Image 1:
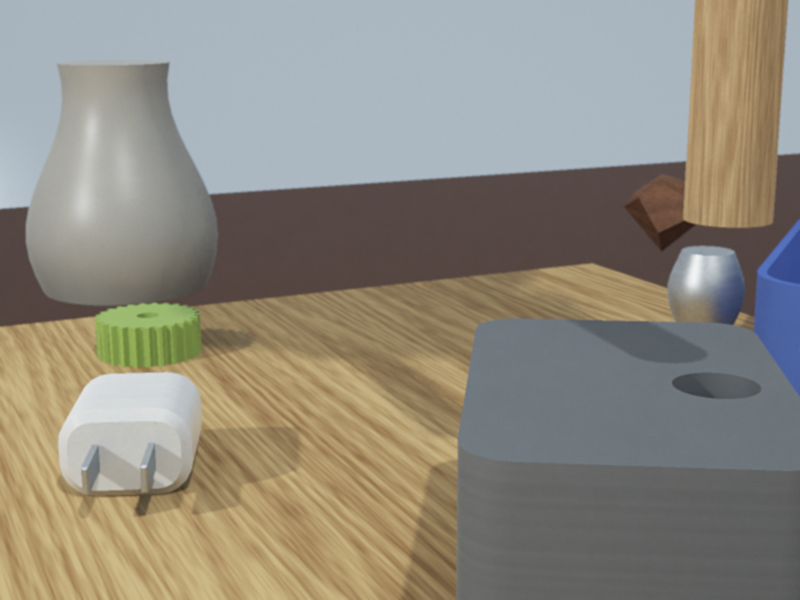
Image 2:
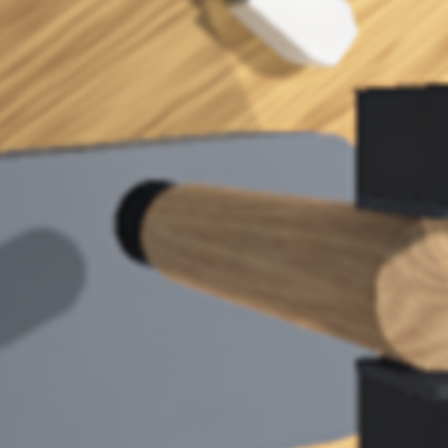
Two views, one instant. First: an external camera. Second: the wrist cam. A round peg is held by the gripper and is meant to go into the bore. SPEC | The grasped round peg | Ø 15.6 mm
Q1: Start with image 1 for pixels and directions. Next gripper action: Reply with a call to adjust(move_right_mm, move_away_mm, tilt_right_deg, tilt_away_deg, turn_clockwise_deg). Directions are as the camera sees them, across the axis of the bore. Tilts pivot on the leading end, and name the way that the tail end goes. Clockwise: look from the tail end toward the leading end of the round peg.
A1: adjust(-0.3, -3.8, 0, 0, 0)
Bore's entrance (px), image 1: (716,385)
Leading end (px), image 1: (727,219)
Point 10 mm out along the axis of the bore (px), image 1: (719,332)
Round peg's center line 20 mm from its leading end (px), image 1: (734,107)
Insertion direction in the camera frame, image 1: [0.00, 0.97, 0.23]
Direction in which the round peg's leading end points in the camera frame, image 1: [0.00, 0.97, 0.23]
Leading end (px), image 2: (191,234)
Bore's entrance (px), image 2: (156,223)
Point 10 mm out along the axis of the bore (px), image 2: (174,227)
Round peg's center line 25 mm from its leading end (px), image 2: (249,247)
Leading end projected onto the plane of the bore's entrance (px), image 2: (136,220)
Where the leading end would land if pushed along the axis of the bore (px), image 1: (718,379)
